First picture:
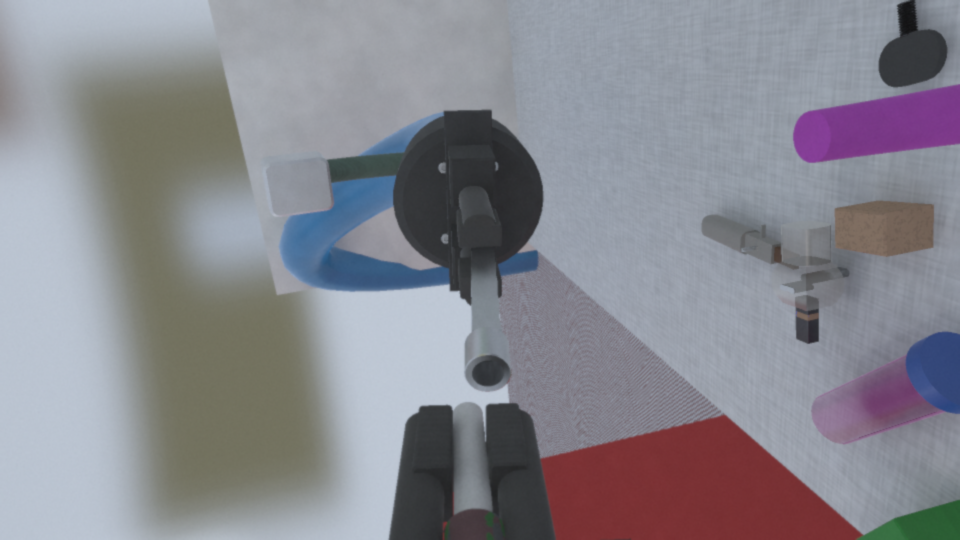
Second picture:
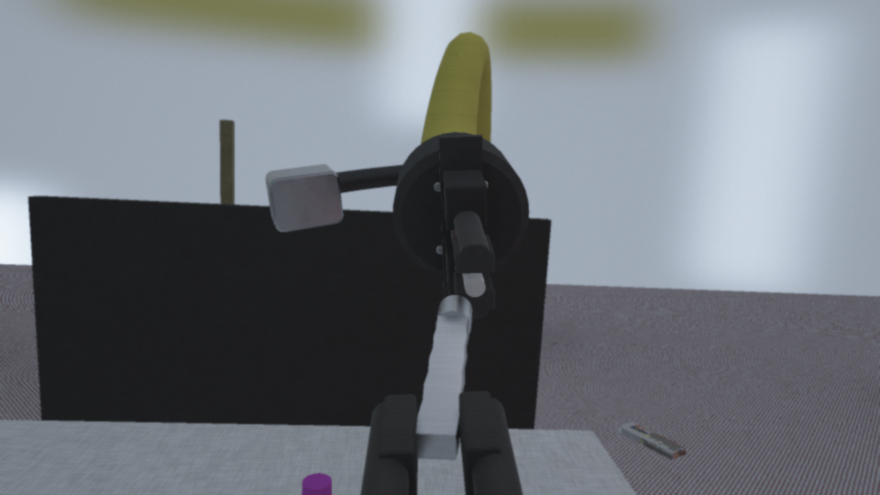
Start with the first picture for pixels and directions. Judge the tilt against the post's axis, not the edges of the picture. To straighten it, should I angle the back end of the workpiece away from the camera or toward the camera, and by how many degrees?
Away from the camera, 7 degrees
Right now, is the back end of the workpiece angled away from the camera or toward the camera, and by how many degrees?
Toward the camera, 7 degrees
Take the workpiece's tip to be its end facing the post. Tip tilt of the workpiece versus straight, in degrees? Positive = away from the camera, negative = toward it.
+7°
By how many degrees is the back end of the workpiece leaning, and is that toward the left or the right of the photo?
3°, toward the right.
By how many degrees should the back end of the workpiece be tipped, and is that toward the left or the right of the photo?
3°, toward the left.
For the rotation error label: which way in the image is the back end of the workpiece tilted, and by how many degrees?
Right, 3°
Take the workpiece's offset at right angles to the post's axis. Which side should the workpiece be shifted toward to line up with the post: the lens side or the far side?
the far side
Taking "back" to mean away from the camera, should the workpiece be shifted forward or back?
back
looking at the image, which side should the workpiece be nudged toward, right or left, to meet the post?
left
